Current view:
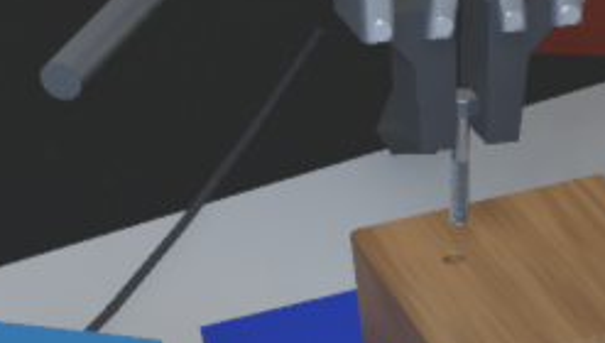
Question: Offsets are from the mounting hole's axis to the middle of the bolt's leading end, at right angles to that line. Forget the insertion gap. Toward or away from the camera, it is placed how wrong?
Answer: Too far away from the camera

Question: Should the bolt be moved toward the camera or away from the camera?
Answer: toward the camera

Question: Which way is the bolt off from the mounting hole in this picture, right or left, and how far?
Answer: Right, 2.1 mm

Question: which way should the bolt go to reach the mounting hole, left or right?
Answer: left

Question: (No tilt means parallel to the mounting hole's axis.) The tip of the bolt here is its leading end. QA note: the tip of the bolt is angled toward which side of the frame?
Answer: Left

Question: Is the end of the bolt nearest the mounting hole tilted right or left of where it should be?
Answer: left

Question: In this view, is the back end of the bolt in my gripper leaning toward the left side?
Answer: No
